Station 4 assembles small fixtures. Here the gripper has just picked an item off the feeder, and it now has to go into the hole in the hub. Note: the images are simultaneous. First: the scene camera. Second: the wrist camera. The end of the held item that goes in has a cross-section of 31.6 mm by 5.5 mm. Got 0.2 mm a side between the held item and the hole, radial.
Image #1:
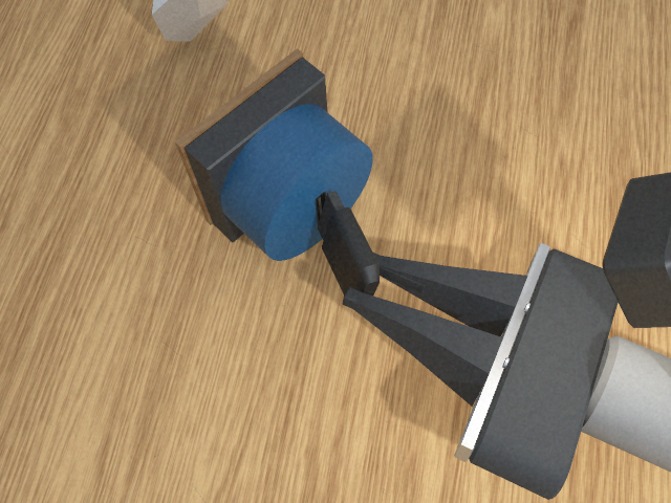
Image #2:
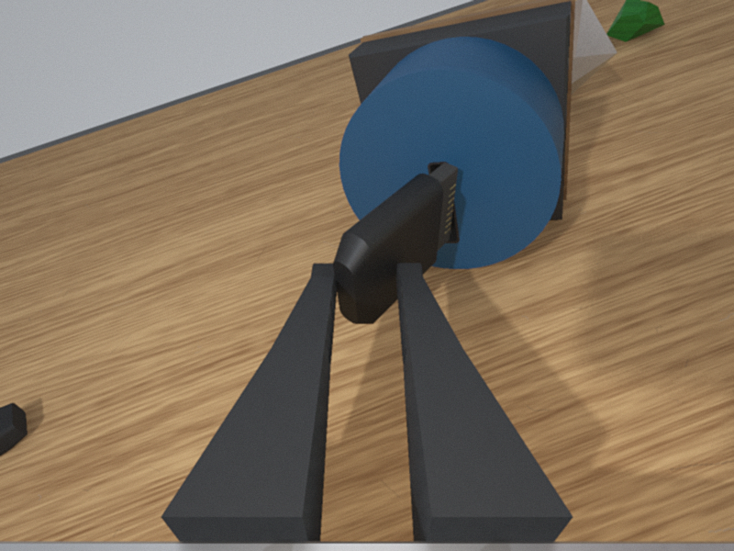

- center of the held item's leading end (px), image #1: (326, 209)
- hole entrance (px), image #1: (321, 211)
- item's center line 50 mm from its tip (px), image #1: (365, 290)
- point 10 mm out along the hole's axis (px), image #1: (335, 223)
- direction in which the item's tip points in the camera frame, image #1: [-0.39, -0.81, 0.44]
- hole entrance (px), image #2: (444, 205)
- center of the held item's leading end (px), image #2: (446, 203)
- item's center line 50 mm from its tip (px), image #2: (351, 289)
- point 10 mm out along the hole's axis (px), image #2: (438, 221)
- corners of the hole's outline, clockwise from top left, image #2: (429, 164), (446, 163), (457, 241), (442, 241)
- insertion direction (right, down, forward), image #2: [0.34, -0.66, 0.68]
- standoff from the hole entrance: 2.0 mm
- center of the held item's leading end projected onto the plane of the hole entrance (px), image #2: (448, 200)
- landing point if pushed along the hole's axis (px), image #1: (323, 207)
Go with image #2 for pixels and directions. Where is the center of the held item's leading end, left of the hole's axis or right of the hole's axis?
right
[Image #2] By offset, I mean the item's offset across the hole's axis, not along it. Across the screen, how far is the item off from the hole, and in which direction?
0.6 mm to the right
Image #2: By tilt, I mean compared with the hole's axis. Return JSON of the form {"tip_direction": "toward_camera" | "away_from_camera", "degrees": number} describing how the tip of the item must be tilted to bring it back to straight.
{"tip_direction": "away_from_camera", "degrees": 8}
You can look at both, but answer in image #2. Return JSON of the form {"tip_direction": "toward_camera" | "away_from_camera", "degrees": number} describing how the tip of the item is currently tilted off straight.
{"tip_direction": "toward_camera", "degrees": 8}
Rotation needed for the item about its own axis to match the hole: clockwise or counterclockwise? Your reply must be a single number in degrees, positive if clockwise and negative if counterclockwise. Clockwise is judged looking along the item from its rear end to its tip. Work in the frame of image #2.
-14
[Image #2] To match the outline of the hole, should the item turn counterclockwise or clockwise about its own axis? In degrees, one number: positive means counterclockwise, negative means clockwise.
14
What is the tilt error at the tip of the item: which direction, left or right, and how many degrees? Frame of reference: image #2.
Right, 19°
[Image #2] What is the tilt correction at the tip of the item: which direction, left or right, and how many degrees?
Left, 19°
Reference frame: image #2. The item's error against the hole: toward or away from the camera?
Toward
